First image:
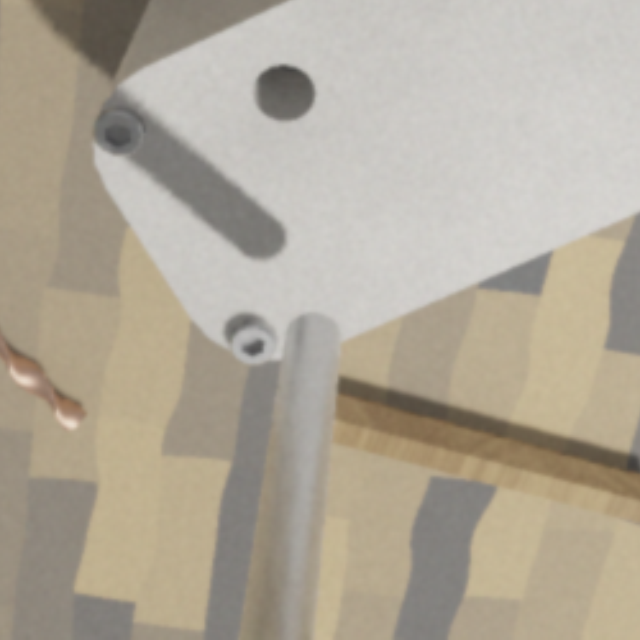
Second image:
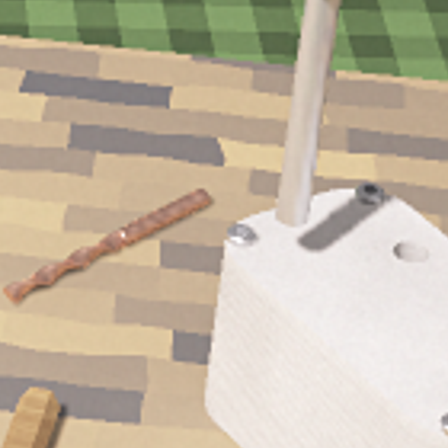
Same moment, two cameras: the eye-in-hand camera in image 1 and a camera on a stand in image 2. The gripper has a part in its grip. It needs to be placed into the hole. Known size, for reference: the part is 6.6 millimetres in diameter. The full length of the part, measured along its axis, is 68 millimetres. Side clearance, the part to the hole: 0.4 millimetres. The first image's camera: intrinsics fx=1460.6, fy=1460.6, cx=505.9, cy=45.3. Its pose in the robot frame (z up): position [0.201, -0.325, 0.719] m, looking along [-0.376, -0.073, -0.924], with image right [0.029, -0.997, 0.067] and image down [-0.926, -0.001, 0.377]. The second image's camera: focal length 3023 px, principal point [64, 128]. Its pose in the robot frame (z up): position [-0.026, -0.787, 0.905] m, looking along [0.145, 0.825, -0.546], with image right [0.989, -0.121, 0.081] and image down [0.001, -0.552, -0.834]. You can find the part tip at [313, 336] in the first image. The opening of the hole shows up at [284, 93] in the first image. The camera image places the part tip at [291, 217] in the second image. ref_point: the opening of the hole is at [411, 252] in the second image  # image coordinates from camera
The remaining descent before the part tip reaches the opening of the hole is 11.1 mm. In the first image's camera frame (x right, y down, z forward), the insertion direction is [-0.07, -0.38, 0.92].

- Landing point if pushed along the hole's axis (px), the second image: [285, 263]

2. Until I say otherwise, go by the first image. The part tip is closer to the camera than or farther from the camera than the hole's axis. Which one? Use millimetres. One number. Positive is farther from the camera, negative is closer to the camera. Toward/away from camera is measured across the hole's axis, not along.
25.7

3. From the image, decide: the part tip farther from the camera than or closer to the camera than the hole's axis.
Farther

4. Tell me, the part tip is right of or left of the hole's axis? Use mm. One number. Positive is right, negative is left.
7.1

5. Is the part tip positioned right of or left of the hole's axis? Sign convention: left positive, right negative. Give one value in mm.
-7.1
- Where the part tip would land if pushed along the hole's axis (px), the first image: [318, 286]
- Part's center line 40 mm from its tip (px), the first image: [283, 578]
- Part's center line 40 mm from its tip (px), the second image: [317, 42]
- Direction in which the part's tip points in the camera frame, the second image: [-0.08, 0.84, 0.54]
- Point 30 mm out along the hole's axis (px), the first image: [261, 216]
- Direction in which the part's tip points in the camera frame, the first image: [-0.05, -0.38, 0.92]
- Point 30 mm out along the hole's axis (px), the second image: [433, 127]

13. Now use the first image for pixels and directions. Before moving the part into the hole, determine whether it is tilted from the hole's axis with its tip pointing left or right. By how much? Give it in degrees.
Right, 0.7 deg
